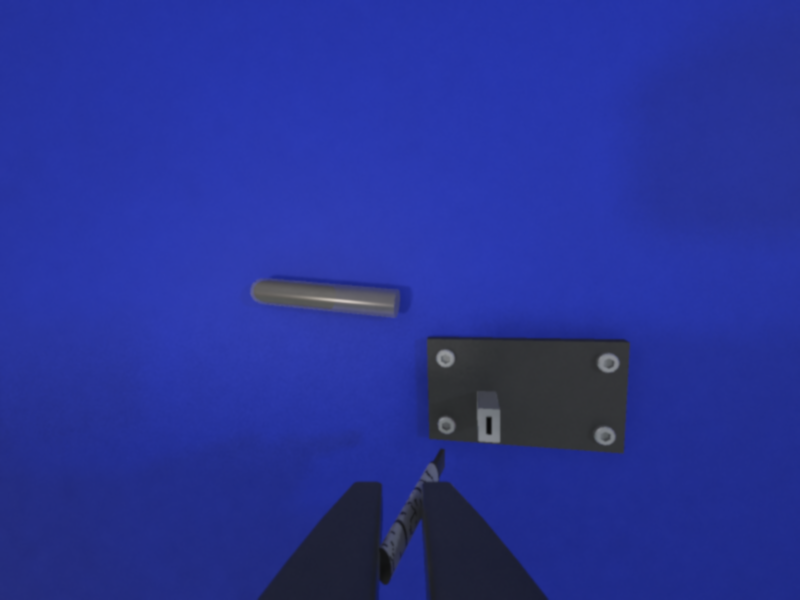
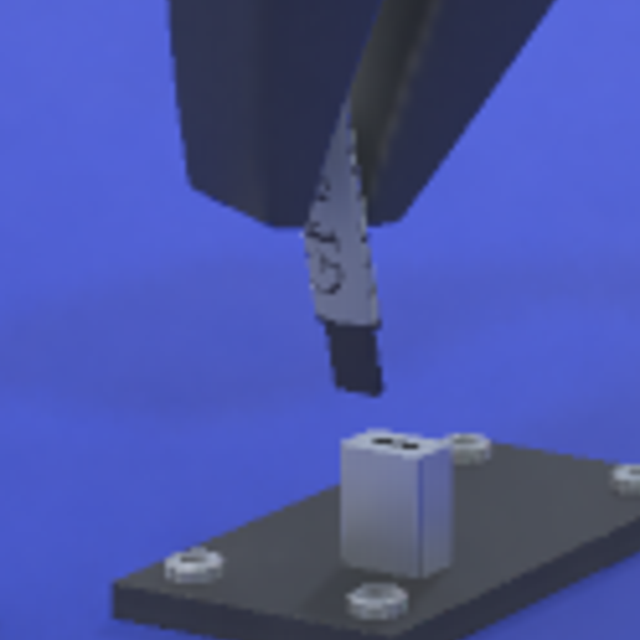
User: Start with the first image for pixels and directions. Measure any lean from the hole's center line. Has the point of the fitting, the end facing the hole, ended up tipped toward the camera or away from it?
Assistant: Toward the camera
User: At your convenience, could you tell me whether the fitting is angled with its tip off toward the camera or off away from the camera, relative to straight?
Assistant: Toward
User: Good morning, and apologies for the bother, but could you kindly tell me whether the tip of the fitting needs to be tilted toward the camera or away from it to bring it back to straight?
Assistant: Away
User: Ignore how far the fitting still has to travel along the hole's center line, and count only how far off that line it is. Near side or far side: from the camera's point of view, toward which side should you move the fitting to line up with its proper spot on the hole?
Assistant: Near side
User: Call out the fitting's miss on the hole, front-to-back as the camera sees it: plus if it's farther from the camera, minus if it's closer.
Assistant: +4.7 mm
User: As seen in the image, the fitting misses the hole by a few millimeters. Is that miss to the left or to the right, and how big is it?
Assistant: To the left, 11.4 mm
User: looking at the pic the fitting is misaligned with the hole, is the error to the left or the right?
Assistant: to the left
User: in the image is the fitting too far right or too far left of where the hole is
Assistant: too far left
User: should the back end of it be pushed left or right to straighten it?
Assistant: right
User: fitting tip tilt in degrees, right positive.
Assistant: 14
